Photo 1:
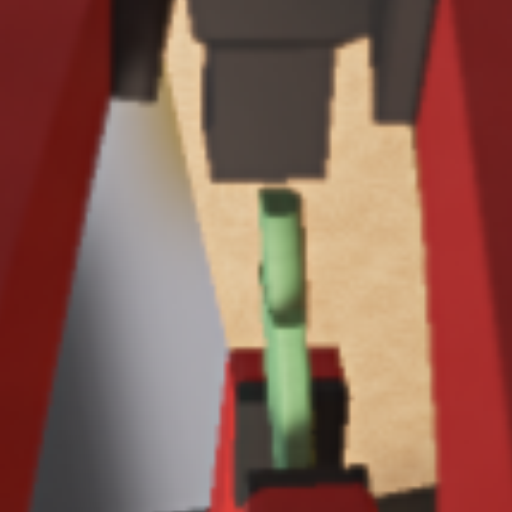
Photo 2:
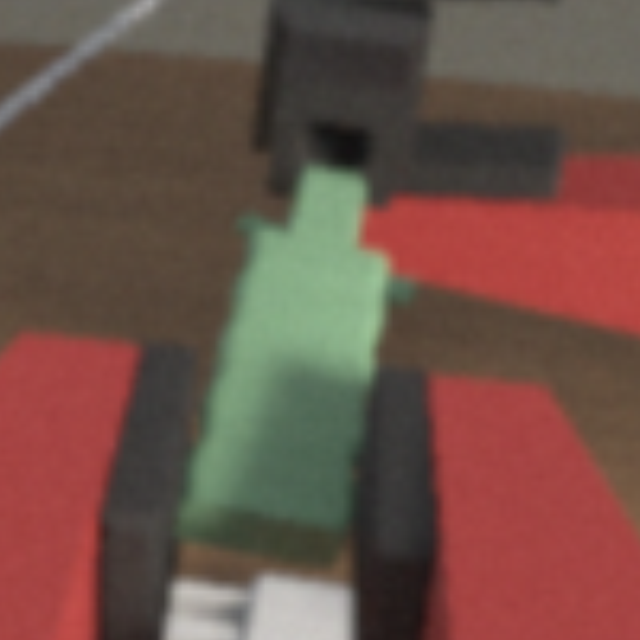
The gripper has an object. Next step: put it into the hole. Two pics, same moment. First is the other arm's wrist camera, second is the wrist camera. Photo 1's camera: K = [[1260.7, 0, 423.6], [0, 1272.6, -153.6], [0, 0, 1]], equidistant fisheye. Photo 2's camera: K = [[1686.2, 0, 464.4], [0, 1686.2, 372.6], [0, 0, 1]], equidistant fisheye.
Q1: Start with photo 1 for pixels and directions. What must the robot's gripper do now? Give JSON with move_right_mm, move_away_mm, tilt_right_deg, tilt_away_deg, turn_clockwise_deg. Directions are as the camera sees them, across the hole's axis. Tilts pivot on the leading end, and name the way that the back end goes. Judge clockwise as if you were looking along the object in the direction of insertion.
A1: {"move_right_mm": -1.1, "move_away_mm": -0.2, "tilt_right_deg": -5, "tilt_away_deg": -4, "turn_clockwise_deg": -3}
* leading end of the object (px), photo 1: (276, 201)
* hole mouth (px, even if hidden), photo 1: (261, 150)
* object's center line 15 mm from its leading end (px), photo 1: (286, 357)
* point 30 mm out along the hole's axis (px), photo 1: (249, 470)
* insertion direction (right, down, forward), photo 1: [0.10, -0.94, -0.32]
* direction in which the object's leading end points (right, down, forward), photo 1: [0.02, -0.92, -0.39]
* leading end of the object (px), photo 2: (332, 188)
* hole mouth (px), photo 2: (336, 145)
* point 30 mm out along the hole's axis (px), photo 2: (321, 396)
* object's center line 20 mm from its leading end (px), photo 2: (290, 387)
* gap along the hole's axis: 4.0 mm
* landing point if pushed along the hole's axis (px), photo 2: (333, 163)
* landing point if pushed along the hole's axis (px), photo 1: (278, 150)
